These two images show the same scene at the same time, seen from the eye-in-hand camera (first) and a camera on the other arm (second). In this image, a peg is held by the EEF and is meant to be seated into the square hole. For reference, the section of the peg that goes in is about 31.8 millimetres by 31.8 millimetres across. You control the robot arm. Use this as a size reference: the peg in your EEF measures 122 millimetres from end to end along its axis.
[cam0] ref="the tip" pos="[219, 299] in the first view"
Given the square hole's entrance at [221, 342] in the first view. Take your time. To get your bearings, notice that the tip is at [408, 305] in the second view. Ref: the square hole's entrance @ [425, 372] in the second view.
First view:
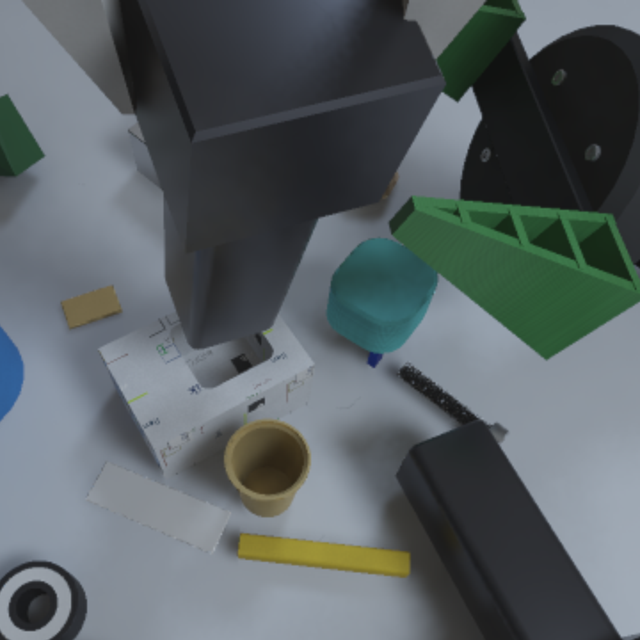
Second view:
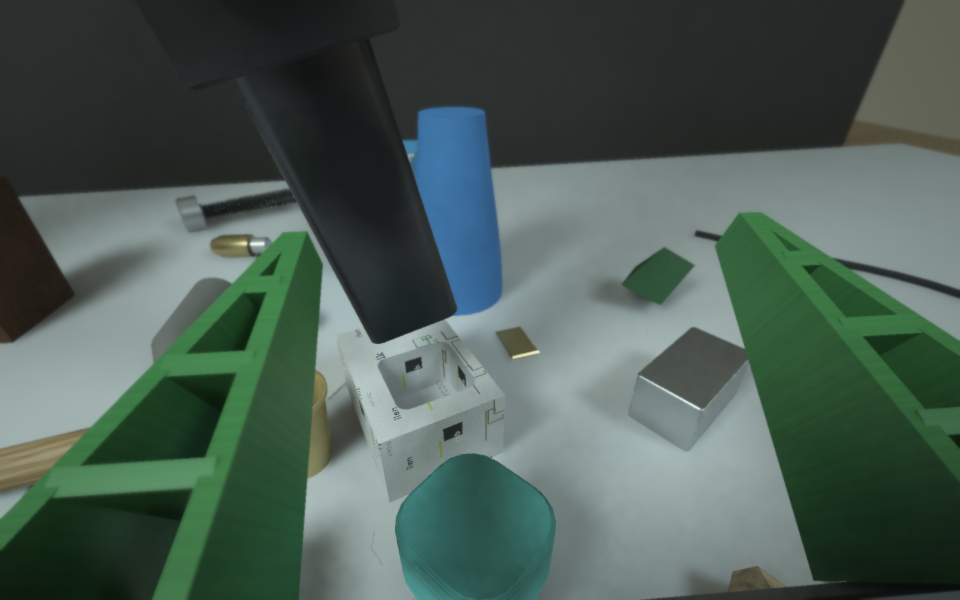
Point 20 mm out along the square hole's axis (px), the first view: [218, 313]

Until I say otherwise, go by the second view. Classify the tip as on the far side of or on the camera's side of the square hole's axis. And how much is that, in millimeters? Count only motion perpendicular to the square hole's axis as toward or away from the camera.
Camera's side, 0.7 mm
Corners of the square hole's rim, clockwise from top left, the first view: [165, 330], [236, 295], [277, 355], [204, 392]

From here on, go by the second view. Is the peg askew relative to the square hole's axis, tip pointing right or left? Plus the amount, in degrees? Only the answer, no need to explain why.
Right, 13°
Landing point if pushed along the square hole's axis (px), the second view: [416, 374]
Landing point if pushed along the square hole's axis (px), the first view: [224, 349]

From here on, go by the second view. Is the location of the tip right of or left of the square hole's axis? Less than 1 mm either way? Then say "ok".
Left

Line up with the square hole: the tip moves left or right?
Right

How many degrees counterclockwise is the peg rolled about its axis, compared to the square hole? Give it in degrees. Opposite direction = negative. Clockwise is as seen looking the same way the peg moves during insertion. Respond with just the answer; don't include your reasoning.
-10

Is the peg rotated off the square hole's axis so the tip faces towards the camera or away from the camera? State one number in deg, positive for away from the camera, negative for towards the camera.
+5

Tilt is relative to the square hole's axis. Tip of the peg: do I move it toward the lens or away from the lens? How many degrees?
Toward the lens, 5°
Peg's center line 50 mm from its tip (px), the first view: [233, 224]
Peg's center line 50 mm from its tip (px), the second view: [355, 180]

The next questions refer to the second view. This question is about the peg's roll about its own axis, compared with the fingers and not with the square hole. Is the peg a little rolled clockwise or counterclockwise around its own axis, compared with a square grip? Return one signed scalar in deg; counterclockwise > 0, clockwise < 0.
+20
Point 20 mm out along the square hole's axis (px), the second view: [421, 333]
